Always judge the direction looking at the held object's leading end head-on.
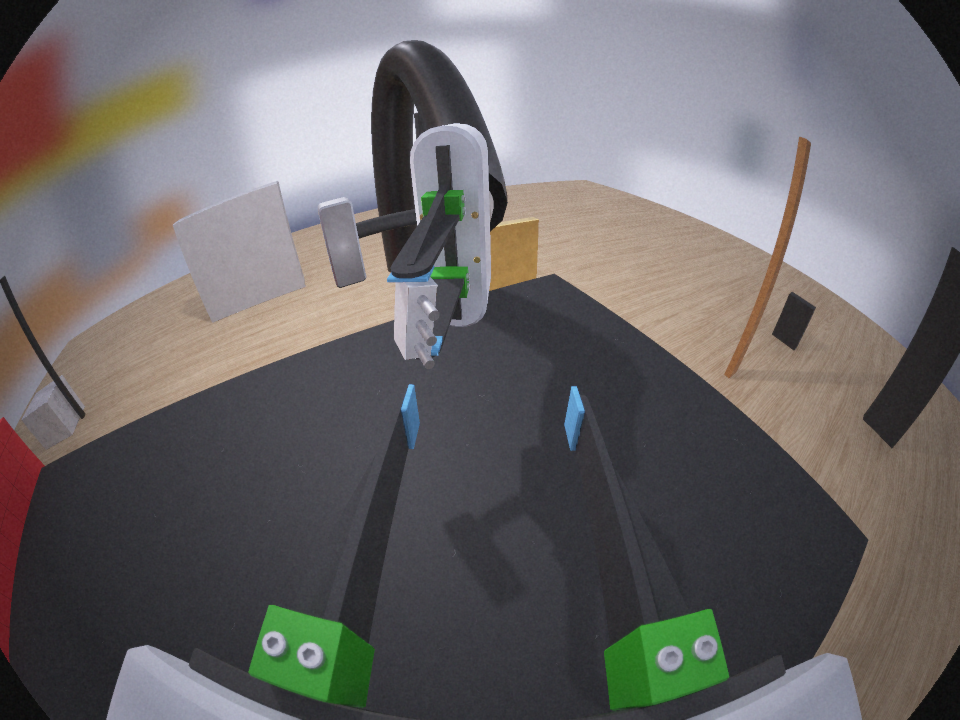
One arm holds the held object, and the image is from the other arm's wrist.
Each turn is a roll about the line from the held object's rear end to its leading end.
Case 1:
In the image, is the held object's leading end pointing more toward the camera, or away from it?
toward

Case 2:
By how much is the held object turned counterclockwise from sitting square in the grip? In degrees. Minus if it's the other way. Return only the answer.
-12
